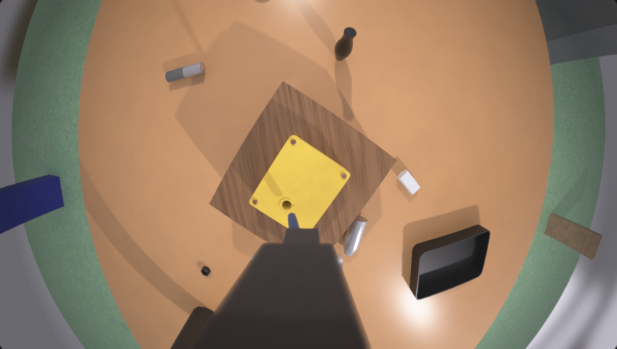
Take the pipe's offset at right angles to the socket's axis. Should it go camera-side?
Yes.
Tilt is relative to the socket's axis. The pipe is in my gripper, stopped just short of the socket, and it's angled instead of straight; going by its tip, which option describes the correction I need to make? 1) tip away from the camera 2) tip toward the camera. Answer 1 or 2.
2
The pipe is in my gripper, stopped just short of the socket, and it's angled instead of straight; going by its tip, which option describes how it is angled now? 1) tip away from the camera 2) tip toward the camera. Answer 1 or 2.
1
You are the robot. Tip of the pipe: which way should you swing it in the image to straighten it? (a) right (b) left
a
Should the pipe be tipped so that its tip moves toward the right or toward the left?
Its tip should move toward the right.
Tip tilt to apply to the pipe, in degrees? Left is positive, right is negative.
-3°
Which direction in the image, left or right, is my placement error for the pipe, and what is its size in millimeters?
Right, 7 mm
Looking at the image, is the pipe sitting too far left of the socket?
No
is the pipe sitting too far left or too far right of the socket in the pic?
too far right
